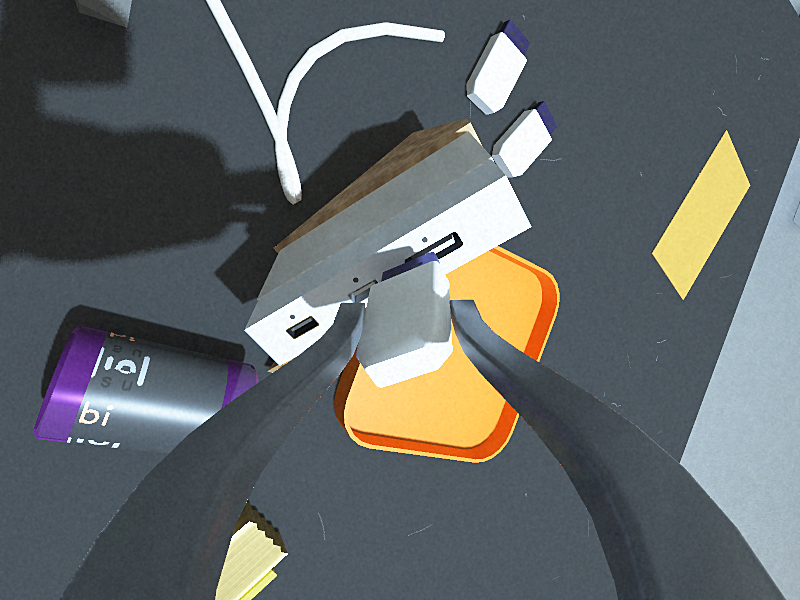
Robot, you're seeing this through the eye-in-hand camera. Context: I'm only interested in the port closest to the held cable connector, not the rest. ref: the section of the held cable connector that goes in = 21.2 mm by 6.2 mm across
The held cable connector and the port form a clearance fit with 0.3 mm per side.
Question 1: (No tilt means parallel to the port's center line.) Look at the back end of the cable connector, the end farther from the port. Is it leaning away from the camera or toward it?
Away

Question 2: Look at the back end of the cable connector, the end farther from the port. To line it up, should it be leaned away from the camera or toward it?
Toward it

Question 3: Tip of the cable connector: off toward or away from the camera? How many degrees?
Toward, 3°

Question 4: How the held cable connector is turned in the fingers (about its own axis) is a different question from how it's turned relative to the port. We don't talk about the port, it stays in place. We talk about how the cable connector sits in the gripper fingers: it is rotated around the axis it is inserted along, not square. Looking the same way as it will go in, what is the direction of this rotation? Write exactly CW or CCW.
CCW

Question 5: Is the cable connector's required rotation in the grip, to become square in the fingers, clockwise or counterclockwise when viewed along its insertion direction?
Clockwise

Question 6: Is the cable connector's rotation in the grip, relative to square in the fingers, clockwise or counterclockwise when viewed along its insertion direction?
Counterclockwise

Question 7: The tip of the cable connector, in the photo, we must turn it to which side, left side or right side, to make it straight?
left

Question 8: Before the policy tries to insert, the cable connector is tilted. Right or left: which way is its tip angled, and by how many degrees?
Right, 6 degrees

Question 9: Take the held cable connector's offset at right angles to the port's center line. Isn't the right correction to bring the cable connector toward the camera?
Yes

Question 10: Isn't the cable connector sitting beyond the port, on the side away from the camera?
Yes

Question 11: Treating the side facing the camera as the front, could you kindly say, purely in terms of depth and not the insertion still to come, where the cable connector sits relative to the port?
Behind it

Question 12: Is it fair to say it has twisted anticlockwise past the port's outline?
No

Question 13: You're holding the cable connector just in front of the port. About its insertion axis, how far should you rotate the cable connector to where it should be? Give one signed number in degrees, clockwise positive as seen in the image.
-4°

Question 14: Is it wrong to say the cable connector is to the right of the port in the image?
Yes

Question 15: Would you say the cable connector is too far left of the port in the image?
Yes
